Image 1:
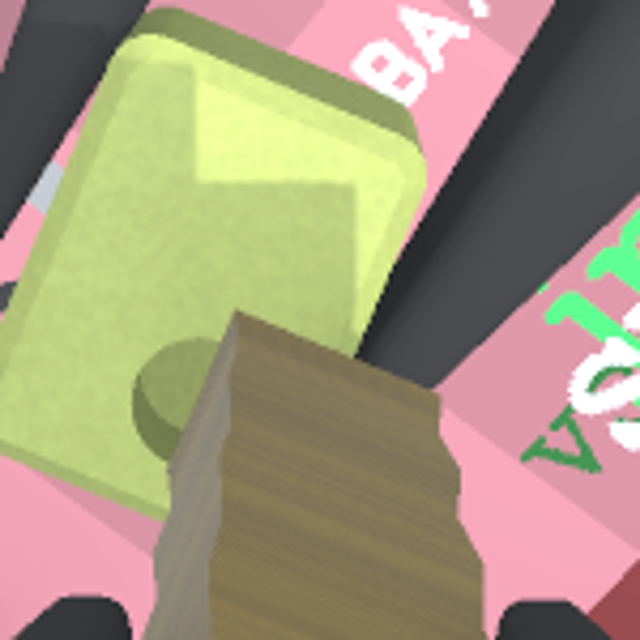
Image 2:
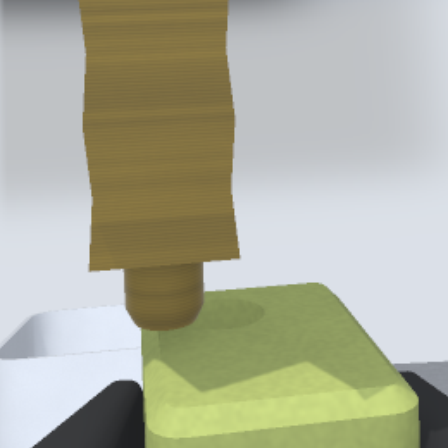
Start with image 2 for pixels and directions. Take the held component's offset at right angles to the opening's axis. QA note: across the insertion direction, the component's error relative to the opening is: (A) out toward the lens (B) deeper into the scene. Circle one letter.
A
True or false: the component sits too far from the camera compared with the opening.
False
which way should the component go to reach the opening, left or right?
right
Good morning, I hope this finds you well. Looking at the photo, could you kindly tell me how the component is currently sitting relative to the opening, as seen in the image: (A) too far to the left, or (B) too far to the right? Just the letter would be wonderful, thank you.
A
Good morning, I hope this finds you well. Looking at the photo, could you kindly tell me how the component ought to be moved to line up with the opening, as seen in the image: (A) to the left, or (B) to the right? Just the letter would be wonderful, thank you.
B
